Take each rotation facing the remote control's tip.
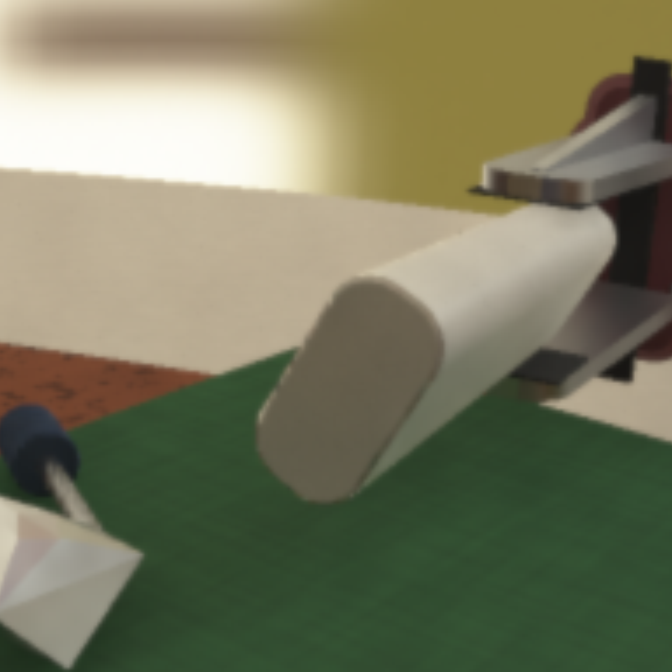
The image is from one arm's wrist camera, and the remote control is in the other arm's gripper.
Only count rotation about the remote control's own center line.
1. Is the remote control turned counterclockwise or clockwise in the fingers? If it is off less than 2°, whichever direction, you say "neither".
clockwise
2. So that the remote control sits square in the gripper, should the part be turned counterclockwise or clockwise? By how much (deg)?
counterclockwise, 27°
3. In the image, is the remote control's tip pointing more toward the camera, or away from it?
toward
